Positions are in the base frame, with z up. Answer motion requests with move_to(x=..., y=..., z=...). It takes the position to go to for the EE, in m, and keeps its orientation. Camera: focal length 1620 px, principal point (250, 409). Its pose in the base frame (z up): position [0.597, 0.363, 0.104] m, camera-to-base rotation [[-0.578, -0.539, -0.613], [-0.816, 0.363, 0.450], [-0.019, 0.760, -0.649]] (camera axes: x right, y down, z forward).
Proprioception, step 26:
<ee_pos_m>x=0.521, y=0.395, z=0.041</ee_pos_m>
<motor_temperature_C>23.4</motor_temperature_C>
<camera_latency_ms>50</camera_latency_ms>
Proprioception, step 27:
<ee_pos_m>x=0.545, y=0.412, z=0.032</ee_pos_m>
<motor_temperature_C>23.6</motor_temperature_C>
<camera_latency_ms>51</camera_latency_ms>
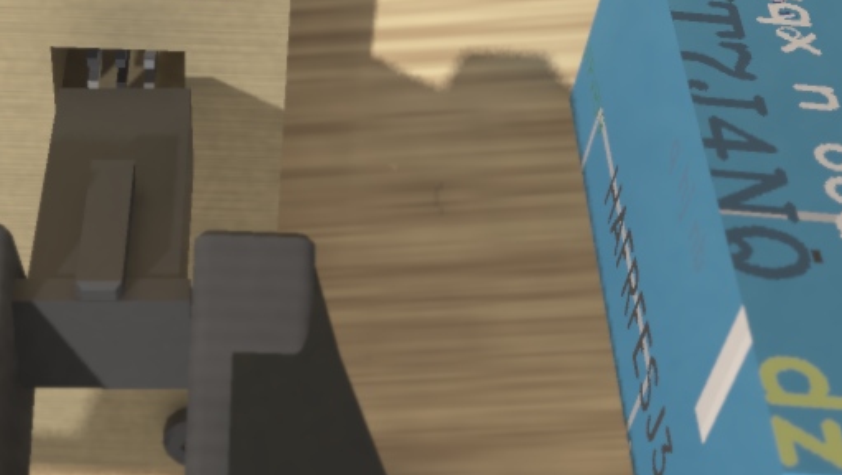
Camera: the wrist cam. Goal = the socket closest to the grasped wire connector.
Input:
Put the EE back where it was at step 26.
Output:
move_to(x=0.521, y=0.395, z=0.041)

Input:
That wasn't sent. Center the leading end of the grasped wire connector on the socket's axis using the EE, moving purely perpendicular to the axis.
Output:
move_to(x=0.546, y=0.412, z=0.032)
